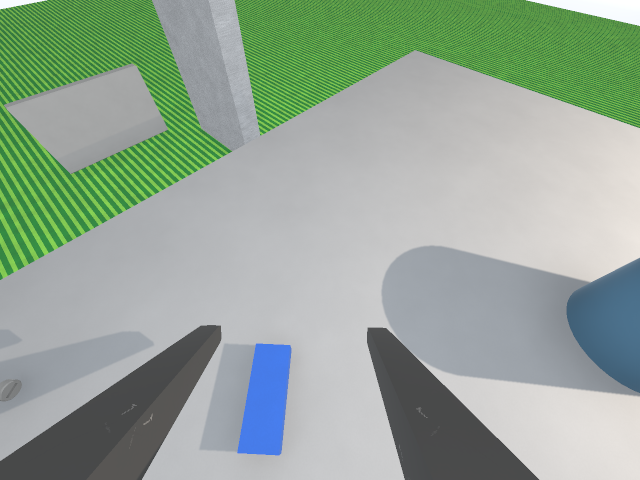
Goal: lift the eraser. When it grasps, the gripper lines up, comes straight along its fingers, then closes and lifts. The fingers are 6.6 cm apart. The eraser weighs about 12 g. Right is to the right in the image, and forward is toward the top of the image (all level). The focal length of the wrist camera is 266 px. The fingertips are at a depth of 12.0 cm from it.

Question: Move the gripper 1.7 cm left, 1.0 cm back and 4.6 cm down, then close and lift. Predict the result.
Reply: The fingers miss it, and close on air.

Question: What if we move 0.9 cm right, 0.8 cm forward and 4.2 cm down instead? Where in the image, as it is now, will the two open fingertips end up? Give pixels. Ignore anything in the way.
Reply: (260, 337) and (370, 338)

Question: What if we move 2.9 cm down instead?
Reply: (236, 346) and (358, 348)

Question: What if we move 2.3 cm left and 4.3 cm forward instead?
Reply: (195, 250) and (316, 252)

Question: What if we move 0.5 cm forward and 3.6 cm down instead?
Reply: (241, 340) and (356, 342)

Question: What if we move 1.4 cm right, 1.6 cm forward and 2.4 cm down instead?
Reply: (265, 314) and (383, 316)

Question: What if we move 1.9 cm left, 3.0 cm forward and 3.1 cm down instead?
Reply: (214, 295) and (323, 297)

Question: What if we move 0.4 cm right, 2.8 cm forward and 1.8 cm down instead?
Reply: (248, 290) and (365, 291)
